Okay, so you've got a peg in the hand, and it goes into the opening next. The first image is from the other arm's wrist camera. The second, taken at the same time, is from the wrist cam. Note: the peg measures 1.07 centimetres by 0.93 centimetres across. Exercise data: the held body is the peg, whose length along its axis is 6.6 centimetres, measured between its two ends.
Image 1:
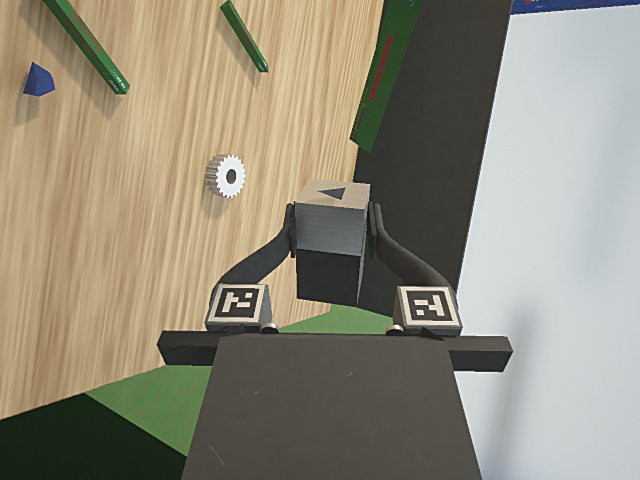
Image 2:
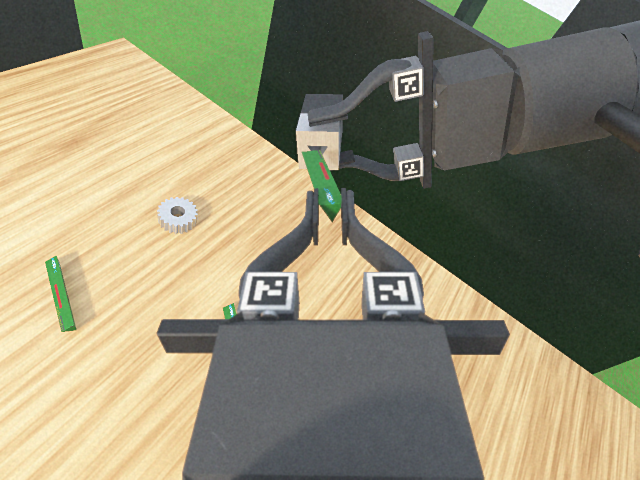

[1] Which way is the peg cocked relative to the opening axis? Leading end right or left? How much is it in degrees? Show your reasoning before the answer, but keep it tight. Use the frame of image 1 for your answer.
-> Leading end at (364, 144)
30 mm back along its center line: (388, 69)
If it were straight, that would be at (370, 60)
The difference has a component of 17.7 px right
At about 2.93 px/mm, that's 17.7 / 2.93 = 6.0 mm
Its back end leans asin(6.0 / 30) = 12° that way, so its leading end points left
So: Left, 12°
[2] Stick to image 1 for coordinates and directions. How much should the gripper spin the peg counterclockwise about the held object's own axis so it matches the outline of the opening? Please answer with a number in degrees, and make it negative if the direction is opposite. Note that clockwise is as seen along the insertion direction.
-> 0
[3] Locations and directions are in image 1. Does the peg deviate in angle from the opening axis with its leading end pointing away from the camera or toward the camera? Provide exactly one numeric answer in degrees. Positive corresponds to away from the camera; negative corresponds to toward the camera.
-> 16
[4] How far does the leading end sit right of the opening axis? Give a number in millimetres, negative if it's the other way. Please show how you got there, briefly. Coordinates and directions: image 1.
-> Leading end at (364, 144), opening at (334, 192)
Gap along the axis ≈ 21.2 mm
Pushed straight in, it lands at (360, 193)
Its miss has a component of 25.8 px right
Scale that way ≈ 2.39 px/mm
Offset = 25.8 / 2.39 = 10.8 mm
So: 10.8
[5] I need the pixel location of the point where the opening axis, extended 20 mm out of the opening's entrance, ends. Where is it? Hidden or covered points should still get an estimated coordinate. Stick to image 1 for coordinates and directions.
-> (336, 146)
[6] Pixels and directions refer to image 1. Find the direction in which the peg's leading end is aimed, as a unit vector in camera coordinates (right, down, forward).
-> [-0.19, 0.67, 0.72]
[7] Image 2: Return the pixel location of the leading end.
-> (311, 156)
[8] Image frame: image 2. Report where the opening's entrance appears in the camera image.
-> (317, 151)
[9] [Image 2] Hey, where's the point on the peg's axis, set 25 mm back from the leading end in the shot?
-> (317, 172)
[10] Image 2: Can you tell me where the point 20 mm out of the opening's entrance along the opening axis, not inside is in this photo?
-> (314, 170)
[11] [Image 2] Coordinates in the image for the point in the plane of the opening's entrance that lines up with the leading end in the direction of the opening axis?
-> (314, 136)
